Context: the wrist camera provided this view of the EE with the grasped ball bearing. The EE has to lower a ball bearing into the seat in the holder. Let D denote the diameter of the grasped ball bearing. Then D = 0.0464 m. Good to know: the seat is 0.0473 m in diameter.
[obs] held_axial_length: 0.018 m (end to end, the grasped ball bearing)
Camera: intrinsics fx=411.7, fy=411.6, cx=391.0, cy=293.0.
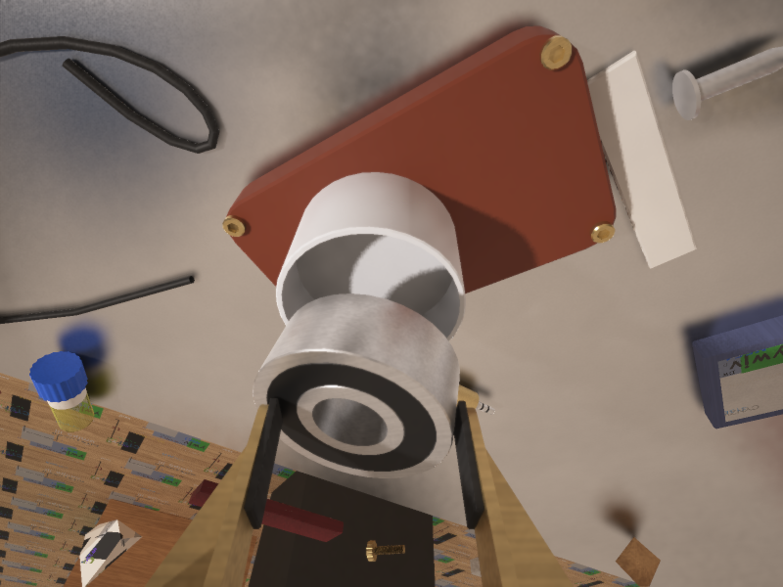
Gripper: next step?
Swing the ball bearing's tail end 10° right, pivoting on its leading end. Shift the ball bearing 1.1 mm left and 8.2 mm toward the camera. Then guide it straight in.
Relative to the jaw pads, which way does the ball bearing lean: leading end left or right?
Right
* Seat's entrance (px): (370, 309)
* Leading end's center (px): (369, 364)
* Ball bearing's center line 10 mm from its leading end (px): (358, 395)
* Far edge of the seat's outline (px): (365, 365)
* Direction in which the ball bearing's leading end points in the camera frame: [0.21, -0.61, 0.77]
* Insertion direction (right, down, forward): [0.03, -0.65, 0.76]
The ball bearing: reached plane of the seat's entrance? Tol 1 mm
No
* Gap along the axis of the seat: 12.1 mm
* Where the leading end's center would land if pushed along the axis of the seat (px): (372, 331)
